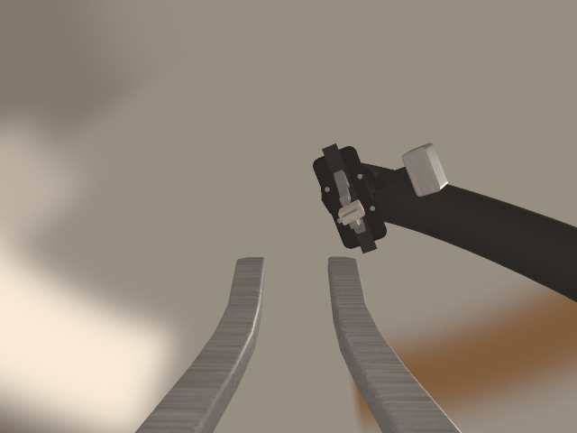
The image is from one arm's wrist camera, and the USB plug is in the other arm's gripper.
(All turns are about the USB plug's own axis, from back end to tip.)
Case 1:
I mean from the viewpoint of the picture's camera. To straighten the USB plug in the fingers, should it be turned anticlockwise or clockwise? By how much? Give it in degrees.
Clockwise, 6°
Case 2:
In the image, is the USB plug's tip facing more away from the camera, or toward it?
Toward
